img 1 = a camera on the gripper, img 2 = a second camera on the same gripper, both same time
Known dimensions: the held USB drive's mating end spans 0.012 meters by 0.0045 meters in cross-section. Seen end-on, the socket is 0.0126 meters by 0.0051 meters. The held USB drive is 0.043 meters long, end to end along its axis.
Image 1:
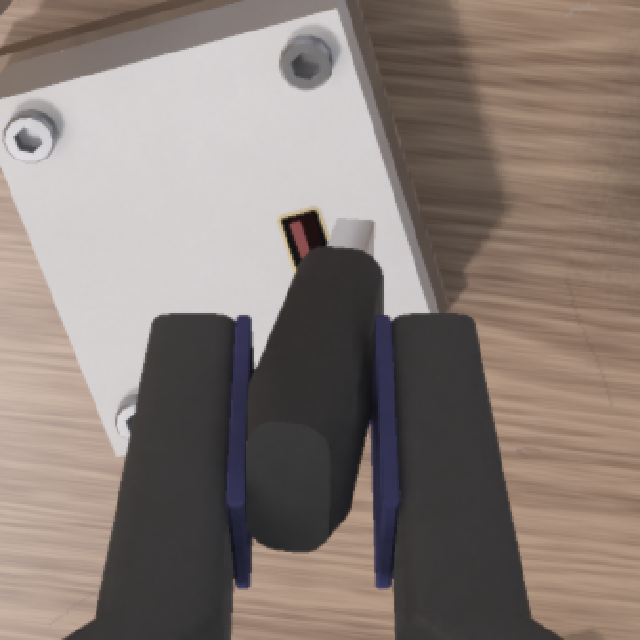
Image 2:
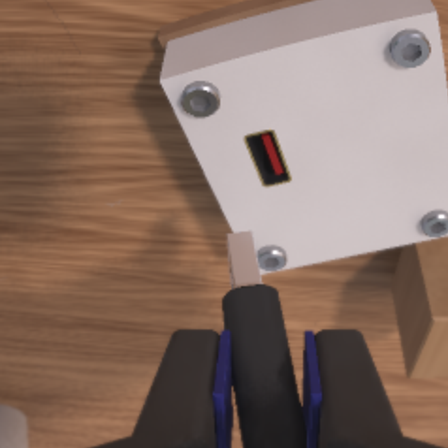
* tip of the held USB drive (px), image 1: [355, 267]
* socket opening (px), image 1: [311, 255]
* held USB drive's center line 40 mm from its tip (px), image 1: [293, 468]
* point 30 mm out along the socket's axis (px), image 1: [304, 401]
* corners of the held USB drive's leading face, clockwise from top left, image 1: [336, 216], [375, 219], [373, 317], [335, 313]
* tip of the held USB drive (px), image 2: [240, 251]
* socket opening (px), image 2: [268, 159]
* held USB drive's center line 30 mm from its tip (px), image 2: [267, 408]
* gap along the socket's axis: 16 mm
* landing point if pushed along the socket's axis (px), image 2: [240, 190]
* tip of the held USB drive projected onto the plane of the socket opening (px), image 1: [354, 201]
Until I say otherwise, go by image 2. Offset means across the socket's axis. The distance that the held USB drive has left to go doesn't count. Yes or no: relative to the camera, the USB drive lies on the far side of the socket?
Yes
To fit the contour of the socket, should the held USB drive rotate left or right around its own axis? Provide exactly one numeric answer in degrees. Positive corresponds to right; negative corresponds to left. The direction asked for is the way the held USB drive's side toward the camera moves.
-16
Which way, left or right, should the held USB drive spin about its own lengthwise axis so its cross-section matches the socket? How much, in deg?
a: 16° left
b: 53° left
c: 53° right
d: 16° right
a
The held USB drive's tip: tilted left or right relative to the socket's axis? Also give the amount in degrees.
left, 8°
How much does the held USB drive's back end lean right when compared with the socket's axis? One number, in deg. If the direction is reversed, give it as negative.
8
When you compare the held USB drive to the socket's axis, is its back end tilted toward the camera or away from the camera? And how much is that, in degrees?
away, 6°
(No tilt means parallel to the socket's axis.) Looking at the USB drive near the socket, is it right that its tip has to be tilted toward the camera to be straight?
No
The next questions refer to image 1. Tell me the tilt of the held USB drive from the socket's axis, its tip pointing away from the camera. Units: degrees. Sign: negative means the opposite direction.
6
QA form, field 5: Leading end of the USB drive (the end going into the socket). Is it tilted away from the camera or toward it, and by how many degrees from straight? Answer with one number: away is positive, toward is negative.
6°
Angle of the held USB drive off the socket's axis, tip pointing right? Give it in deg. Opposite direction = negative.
8
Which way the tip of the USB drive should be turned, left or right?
It should be turned to the left.
